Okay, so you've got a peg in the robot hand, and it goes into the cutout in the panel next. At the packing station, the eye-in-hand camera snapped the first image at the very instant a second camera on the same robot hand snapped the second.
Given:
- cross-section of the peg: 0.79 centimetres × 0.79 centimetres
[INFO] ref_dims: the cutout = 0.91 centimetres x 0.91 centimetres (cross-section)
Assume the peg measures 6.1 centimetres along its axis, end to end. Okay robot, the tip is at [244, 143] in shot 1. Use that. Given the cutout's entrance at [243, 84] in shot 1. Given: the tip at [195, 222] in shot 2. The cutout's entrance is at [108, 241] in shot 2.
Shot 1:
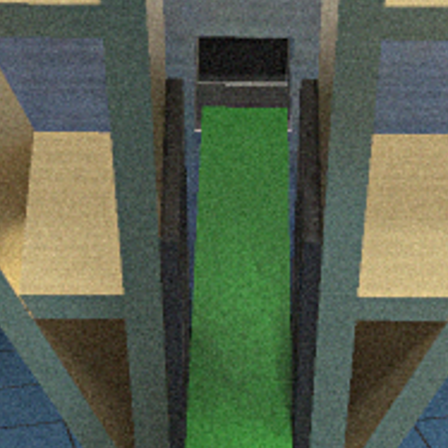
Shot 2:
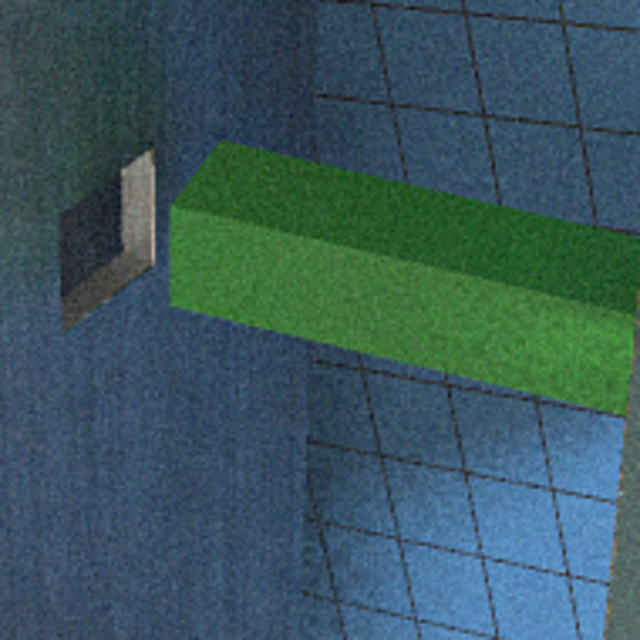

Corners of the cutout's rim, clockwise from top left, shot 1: [195, 37], [291, 38], [289, 130], [195, 129]
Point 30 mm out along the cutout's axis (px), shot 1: [243, 205]
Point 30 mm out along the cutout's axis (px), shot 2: [509, 410]
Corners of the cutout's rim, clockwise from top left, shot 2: [59, 216], [152, 150], [154, 264], [64, 333]
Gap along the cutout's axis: 3.3 mm
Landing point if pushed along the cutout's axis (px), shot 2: [154, 205]
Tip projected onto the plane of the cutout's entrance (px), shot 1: [244, 130]
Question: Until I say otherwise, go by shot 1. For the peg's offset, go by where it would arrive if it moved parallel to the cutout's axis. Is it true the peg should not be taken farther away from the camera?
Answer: Yes
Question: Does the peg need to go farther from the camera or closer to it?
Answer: Closer to the camera, by 4.6 mm.
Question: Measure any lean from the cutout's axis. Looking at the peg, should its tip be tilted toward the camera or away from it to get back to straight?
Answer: away
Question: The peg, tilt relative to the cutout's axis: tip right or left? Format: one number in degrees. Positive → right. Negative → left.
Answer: 0.7
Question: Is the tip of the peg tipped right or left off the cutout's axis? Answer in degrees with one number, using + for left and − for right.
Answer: -0.7
